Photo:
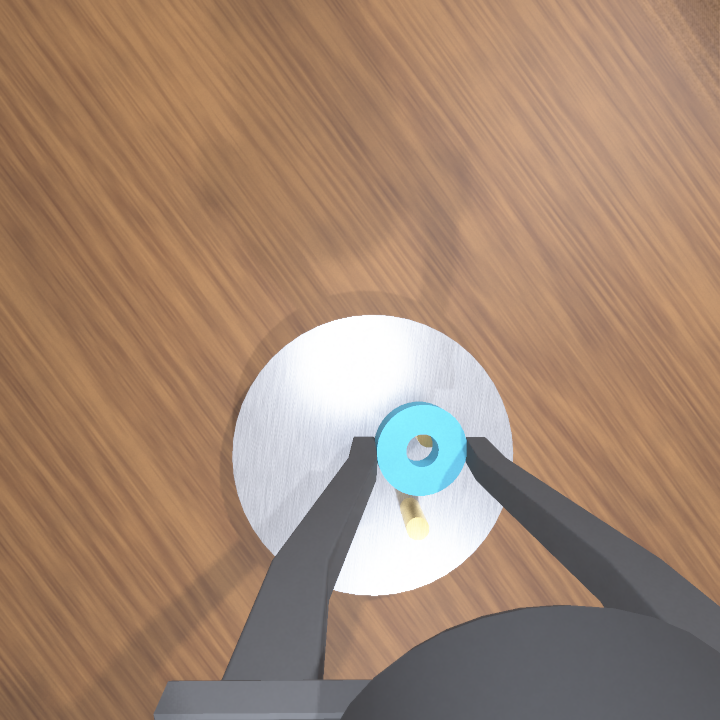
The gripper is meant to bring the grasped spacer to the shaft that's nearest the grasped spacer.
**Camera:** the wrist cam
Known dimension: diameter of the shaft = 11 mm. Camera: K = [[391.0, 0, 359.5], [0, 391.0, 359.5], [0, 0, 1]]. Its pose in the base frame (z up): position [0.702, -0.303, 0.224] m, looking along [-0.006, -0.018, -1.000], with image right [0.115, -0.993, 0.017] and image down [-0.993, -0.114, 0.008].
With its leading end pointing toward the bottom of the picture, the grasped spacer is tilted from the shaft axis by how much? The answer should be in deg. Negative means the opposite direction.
-3
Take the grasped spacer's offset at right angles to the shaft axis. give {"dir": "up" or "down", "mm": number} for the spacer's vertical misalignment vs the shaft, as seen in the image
{"dir": "down", "mm": 3.5}
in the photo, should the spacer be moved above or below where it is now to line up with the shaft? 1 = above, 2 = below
1
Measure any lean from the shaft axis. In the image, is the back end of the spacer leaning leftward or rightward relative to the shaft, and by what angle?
Rightward, 6°
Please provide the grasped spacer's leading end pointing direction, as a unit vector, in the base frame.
[0.04, 0.11, -0.99]
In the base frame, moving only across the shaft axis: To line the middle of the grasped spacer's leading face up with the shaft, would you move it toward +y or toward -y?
-y
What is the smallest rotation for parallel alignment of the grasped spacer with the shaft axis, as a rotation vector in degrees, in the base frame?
[-6, 2, 0]
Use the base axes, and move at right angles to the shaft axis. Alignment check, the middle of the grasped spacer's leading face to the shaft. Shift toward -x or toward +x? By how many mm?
+x, 4.2 mm
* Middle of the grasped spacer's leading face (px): (417, 445)
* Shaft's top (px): (428, 435)
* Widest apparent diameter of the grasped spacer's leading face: 88 px
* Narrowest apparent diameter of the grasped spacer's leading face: 84 px
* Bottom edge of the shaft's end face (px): (428, 447)
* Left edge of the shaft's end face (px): (417, 435)
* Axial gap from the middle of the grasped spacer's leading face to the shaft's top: 3.5 mm
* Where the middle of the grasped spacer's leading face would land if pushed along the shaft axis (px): (416, 443)
